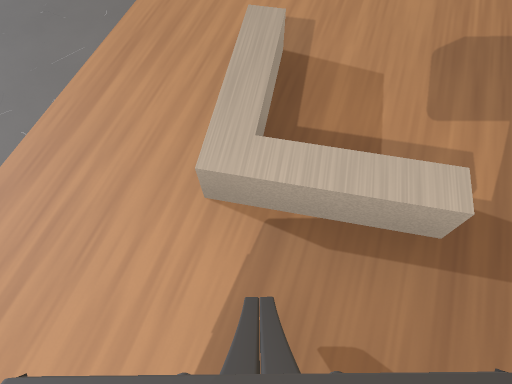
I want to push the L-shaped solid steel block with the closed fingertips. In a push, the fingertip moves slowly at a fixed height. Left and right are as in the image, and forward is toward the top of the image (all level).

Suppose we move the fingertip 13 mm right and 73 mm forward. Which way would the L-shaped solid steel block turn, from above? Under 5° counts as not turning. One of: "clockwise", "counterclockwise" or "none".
none

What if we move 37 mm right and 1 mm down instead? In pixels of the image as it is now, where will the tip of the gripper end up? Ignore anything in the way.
(356, 301)
